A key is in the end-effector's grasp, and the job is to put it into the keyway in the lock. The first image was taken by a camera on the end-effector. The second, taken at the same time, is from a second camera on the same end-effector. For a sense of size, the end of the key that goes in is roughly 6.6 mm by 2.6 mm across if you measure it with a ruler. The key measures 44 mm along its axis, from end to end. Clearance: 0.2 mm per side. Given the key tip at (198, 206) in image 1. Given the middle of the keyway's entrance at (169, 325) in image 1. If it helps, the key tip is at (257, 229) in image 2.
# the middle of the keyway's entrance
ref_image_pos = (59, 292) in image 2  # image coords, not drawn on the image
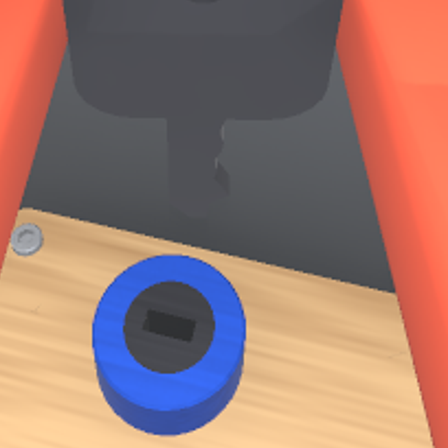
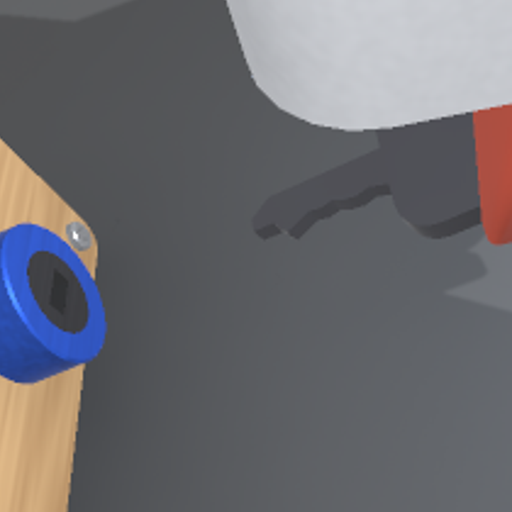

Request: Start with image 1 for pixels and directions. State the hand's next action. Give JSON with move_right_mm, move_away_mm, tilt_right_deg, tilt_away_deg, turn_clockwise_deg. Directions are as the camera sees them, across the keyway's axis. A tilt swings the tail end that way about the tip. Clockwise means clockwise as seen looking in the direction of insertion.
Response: {"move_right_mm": -3.8, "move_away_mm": 1.0, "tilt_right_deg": 0, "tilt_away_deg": 2, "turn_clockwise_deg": 13}
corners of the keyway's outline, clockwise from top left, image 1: (148, 309), (196, 321), (191, 342), (141, 330)
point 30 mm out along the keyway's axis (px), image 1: (165, 206)
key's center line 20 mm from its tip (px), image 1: (200, 103)
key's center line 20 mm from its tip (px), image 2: (390, 171)
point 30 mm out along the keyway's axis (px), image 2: (247, 214)
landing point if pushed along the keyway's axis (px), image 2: (56, 312)
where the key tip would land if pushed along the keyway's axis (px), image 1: (197, 332)

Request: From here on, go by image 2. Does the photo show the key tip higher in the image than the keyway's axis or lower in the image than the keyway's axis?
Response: lower

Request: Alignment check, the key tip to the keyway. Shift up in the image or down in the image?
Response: up
